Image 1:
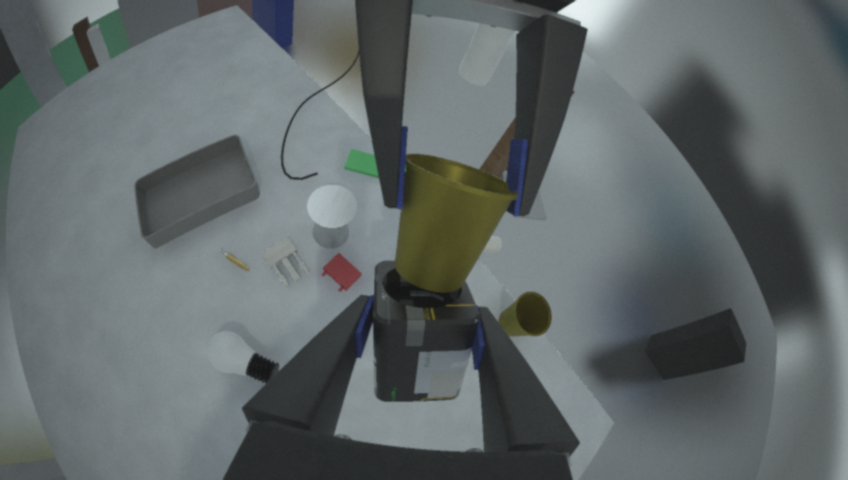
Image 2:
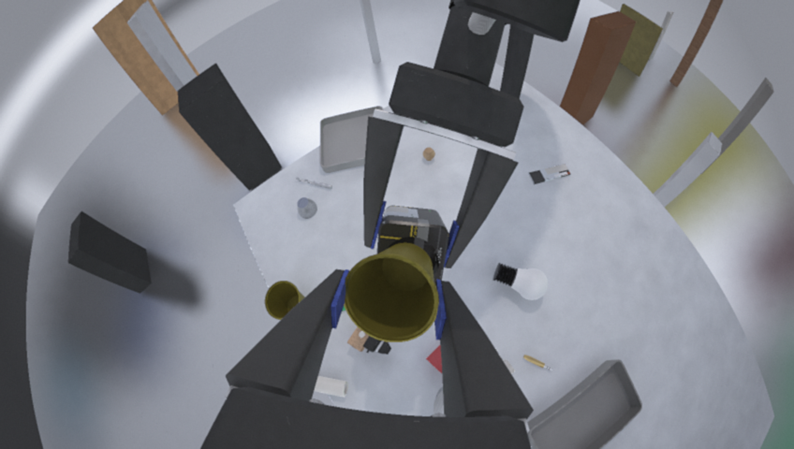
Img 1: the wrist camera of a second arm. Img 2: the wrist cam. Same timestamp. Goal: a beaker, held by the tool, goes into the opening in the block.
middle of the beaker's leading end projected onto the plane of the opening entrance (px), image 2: [406, 263]

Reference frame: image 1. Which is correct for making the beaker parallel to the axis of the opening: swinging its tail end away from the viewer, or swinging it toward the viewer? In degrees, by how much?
1.2 deg toward
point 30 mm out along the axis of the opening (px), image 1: [428, 229]
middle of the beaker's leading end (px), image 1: [429, 270]

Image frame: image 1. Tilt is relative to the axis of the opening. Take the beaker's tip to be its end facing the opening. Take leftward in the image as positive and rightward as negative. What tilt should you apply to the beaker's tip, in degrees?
-10.5°

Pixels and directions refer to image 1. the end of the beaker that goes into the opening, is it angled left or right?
left
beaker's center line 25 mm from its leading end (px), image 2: [399, 282]
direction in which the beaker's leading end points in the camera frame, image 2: [0.23, -0.23, 0.95]
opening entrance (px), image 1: [422, 283]

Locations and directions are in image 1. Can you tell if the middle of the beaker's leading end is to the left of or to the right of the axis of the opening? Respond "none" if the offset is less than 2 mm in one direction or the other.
right

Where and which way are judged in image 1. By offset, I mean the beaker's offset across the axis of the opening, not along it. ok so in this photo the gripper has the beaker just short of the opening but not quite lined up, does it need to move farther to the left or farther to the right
farther to the left
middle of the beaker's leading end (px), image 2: [406, 267]
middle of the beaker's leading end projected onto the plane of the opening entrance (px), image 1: [428, 284]
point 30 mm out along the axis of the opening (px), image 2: [411, 282]
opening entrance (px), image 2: [410, 264]

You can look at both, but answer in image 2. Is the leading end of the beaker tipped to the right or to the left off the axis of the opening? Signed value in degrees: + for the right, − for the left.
10.4

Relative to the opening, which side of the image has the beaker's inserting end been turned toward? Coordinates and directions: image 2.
Right
